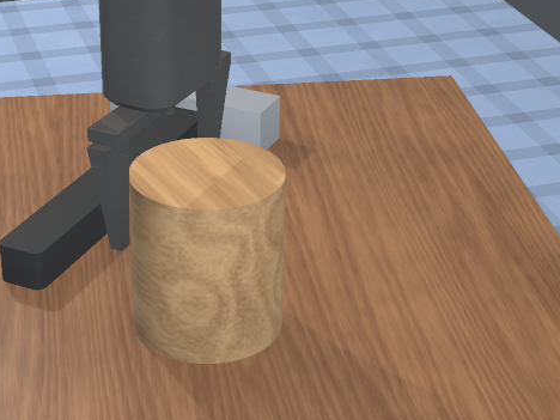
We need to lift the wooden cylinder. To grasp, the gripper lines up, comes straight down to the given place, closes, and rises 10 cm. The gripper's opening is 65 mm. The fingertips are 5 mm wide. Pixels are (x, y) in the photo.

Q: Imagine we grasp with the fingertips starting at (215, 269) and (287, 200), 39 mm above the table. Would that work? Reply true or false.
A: false
